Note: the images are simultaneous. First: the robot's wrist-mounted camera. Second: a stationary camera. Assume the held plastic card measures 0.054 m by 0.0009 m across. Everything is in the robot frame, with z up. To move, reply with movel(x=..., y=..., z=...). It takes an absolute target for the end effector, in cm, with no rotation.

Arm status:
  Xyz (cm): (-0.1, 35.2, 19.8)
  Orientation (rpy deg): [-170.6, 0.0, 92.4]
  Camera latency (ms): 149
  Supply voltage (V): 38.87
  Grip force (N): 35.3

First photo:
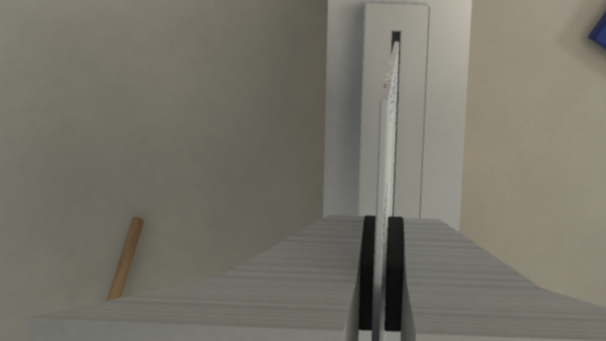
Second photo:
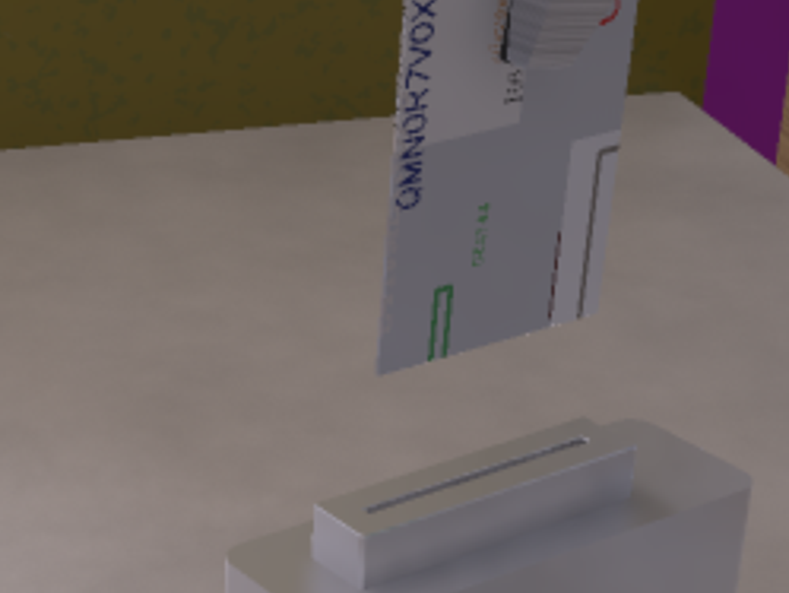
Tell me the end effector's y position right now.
35.2
